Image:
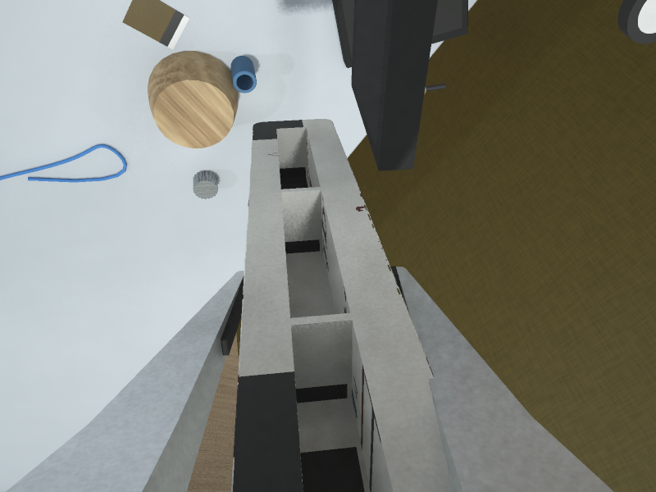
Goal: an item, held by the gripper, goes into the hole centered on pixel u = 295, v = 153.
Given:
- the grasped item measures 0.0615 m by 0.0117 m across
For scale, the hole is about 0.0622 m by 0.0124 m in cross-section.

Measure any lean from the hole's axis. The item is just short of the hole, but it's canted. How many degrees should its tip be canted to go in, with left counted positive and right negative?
-1.6°
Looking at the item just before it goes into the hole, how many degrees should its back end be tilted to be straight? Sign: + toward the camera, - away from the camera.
-12.8°
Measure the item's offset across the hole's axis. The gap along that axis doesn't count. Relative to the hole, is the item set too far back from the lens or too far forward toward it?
Too far back from the lens, 8.6 mm.
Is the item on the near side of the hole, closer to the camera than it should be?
No
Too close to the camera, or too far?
Too far.
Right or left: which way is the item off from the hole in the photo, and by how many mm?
Right, 31.0 mm
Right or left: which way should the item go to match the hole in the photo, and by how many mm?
Left, 31.0 mm
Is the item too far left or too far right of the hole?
right
